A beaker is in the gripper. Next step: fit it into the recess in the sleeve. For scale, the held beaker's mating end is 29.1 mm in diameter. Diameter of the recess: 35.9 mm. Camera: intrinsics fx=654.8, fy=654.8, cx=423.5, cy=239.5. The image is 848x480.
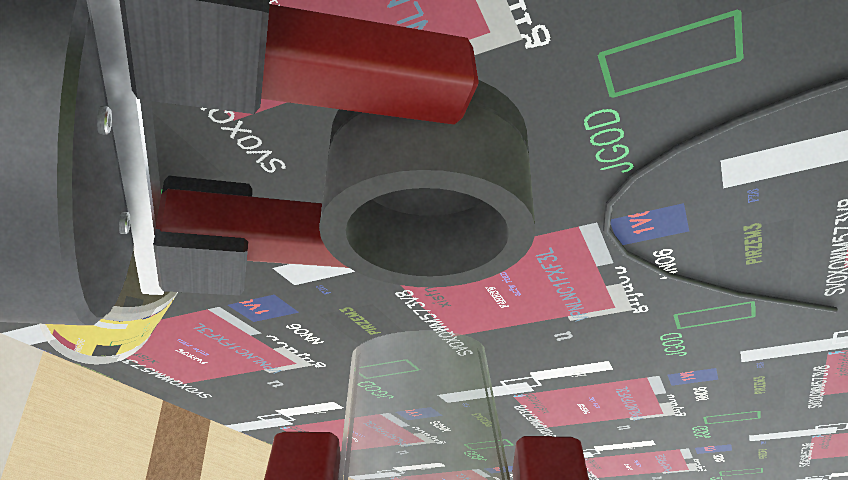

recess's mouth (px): (427, 236)
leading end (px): (418, 355)
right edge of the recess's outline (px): (508, 238)
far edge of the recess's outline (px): (425, 276)
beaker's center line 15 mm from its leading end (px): (421, 423)
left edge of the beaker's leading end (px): (352, 357)
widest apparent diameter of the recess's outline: 162 px
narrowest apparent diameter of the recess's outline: 88 px
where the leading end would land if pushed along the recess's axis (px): (420, 266)

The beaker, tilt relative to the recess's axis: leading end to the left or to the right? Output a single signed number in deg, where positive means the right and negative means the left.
-4

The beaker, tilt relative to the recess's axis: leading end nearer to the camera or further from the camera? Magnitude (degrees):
nearer, 3 degrees

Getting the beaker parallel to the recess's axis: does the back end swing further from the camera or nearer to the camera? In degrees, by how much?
nearer, 3 degrees

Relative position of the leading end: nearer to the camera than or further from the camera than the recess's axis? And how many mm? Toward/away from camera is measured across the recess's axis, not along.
further, 13.0 mm

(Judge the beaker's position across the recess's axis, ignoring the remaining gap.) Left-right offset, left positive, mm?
1.3 mm

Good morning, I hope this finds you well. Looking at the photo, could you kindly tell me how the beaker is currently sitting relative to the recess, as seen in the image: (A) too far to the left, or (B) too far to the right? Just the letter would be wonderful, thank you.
A
